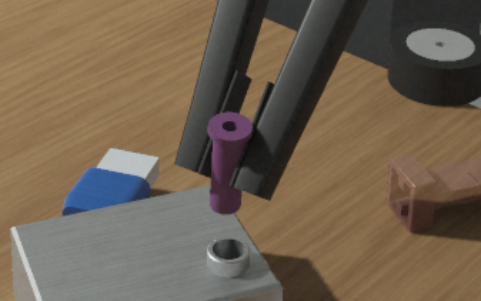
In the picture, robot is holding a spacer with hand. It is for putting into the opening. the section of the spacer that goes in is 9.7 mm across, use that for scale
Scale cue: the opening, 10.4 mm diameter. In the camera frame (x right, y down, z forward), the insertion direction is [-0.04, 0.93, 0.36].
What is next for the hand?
Tilt the spacer's top 7° away from the viewer, pivoting on its tip. Shift the spacer 2 mm to the right and 3 mm away from the viewer. Then push it straight in.
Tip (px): (225, 203)
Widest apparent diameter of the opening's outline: 33 px
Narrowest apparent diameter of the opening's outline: 21 px
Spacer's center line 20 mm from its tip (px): (228, 152)
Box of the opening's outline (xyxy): [212, 238, 245, 259]
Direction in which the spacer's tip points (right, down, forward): [-0.07, 0.88, 0.47]
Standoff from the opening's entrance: 19 mm
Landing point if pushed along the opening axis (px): (223, 254)
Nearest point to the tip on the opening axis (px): (230, 198)
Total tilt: 7°
